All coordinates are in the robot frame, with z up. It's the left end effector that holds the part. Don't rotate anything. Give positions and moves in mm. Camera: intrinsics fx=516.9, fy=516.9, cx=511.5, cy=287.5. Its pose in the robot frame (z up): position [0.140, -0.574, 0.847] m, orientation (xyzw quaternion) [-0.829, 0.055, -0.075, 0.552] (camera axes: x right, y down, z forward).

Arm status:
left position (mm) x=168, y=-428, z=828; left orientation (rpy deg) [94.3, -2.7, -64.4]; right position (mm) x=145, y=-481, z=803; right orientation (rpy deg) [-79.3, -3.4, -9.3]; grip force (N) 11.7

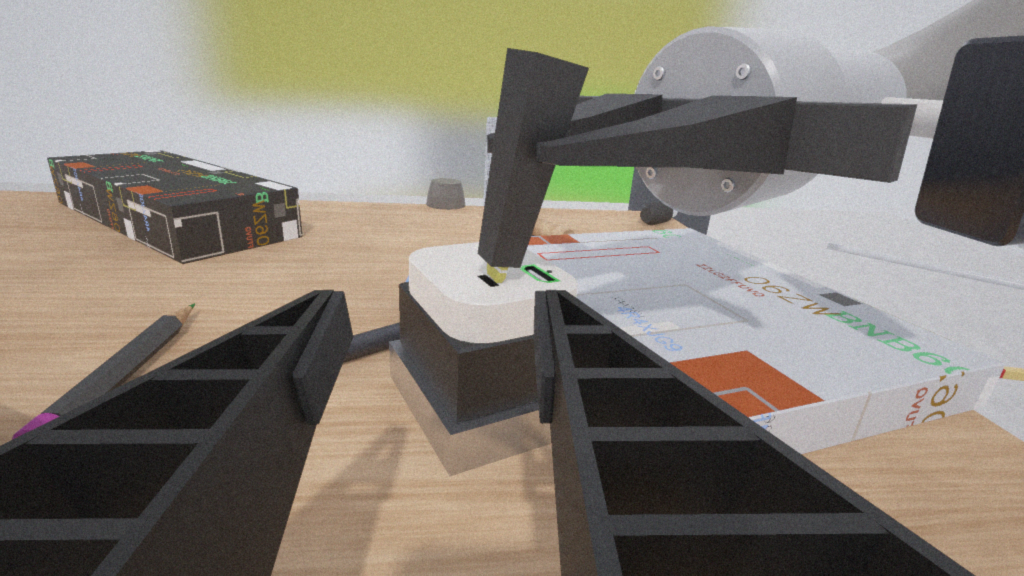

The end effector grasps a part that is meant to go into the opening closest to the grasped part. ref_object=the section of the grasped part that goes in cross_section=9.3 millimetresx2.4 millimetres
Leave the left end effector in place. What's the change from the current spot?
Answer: x=0, y=0, z=0
